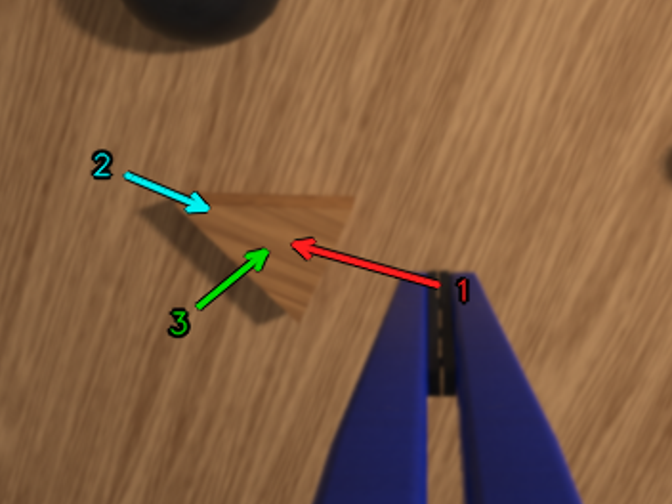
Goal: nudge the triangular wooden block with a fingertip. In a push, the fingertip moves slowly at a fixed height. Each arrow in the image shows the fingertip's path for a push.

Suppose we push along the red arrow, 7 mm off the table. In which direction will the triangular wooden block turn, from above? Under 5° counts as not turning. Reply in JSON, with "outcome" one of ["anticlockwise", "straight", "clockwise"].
{"outcome": "straight"}
